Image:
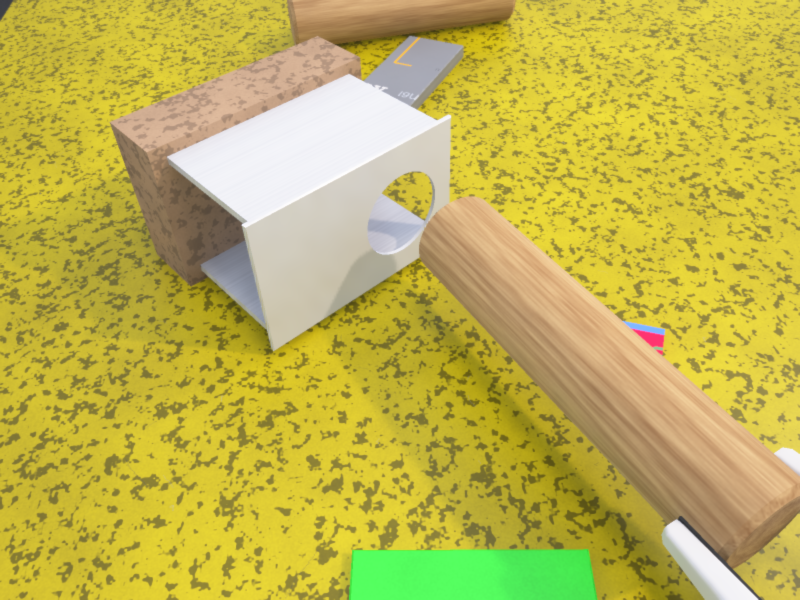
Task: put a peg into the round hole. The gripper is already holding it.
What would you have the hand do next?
Tilt the peg's back end 9 degrees up in the image and 8 degrees away from the camera, pivoting on its leading end. Move the peg 4.6 mm down in the image and 1.7 mm away from the camera. Then guide it straight in.
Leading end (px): (452, 231)
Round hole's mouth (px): (402, 213)
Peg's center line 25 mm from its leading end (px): (494, 271)
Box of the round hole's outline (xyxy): [367, 171, 434, 254]
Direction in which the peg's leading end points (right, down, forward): [-0.51, -0.59, 0.62]
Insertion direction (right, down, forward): [-0.67, -0.50, 0.54]
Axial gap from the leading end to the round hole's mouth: 24.5 mm
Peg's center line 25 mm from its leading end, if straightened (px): (505, 264)
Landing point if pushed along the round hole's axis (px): (406, 202)
